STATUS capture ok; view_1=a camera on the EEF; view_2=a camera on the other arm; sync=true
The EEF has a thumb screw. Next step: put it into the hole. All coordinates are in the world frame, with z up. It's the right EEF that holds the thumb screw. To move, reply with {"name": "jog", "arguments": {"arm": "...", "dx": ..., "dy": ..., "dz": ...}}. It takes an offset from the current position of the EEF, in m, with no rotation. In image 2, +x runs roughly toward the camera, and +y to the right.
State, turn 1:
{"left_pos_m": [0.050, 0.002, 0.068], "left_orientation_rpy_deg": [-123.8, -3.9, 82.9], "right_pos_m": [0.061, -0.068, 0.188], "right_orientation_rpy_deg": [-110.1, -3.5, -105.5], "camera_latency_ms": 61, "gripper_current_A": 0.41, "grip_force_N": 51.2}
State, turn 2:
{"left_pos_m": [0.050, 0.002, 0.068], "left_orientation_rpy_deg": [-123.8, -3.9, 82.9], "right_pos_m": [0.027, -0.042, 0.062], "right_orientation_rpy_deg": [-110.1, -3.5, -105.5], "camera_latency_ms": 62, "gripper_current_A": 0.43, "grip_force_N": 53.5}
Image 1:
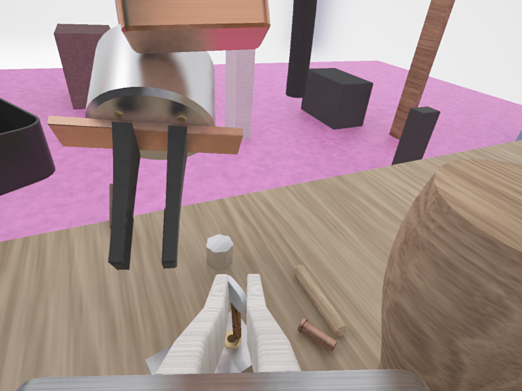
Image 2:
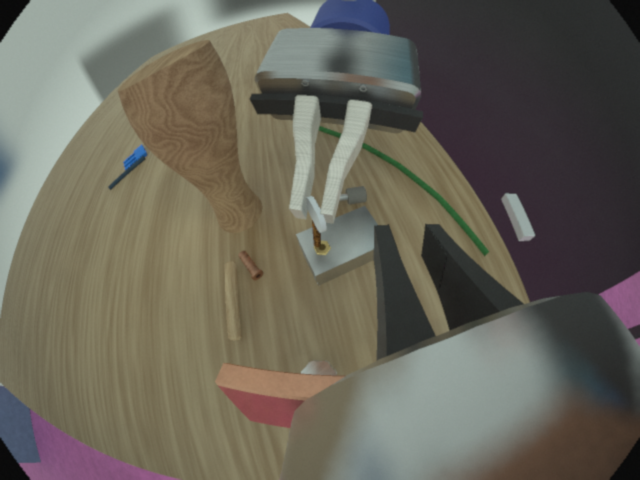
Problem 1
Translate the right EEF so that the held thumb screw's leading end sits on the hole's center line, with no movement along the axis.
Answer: {"name": "jog", "arguments": {"arm": "right", "dx": 0.001, "dy": 0.003, "dz": 0.000}}
